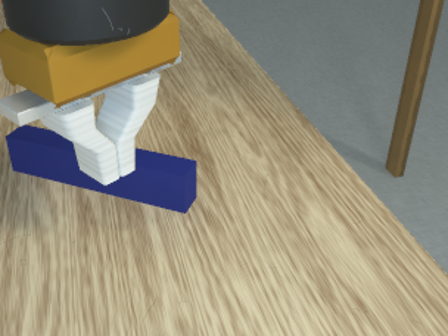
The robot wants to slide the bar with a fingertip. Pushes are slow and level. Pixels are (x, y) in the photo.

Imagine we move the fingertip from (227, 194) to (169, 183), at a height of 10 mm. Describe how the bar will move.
It slides along with almost no turn.

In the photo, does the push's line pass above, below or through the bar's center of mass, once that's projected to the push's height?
Through it

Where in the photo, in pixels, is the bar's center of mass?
(98, 165)

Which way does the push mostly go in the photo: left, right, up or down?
left
